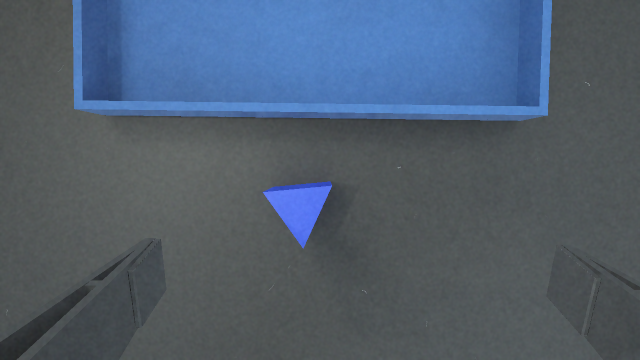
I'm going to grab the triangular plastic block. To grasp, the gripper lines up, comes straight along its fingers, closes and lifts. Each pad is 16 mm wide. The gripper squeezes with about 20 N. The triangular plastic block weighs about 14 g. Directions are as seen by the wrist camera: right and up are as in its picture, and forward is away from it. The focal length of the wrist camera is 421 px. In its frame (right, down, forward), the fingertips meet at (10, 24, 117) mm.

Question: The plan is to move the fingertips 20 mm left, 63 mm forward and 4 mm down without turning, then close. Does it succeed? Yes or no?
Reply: No

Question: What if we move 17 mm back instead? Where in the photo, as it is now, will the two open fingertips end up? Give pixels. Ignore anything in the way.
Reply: (137, 279) and (590, 286)
